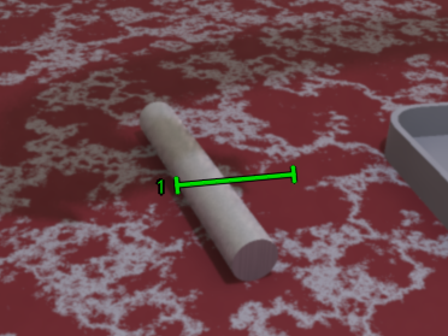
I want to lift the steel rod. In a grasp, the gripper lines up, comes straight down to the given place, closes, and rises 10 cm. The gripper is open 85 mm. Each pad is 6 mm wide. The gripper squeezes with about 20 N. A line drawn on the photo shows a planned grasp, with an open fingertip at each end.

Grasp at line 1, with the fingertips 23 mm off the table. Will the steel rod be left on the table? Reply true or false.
true
